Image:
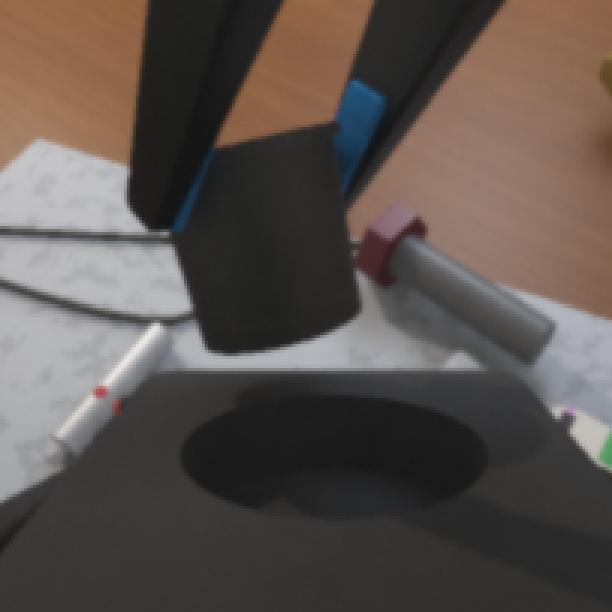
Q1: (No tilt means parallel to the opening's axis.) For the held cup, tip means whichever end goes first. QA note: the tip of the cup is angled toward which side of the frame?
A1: Right
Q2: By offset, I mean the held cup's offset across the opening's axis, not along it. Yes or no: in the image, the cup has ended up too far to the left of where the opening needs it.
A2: Yes
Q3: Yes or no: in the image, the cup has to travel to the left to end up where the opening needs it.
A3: No
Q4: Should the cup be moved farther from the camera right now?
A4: No
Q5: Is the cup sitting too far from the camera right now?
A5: Yes
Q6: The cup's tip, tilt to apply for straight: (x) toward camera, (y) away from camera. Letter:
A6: x
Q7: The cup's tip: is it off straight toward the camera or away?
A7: Away, by 3.3°.
